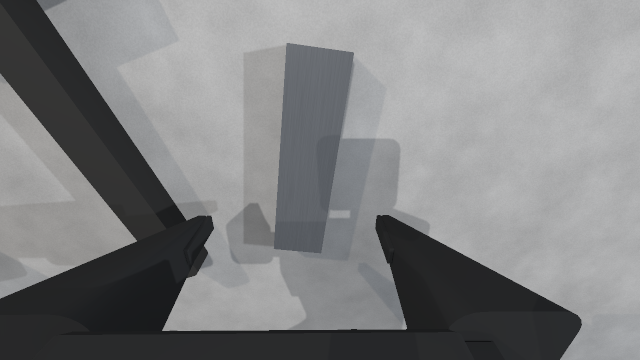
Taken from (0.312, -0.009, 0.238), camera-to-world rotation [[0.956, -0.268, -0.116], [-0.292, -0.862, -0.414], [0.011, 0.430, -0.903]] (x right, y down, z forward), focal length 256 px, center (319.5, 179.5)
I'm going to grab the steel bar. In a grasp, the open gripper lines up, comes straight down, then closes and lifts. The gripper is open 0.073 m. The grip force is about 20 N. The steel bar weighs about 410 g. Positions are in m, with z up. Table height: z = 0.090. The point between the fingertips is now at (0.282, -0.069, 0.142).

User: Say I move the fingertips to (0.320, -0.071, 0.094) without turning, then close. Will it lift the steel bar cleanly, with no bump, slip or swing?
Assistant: No

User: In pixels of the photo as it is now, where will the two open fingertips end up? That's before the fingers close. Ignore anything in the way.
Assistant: (300, 162) and (419, 162)

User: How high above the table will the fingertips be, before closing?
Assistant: 0.004 m

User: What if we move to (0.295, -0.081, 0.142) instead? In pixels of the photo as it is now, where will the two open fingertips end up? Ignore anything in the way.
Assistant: (249, 234) and (407, 233)

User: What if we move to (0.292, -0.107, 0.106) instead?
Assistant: (275, 231) and (390, 230)
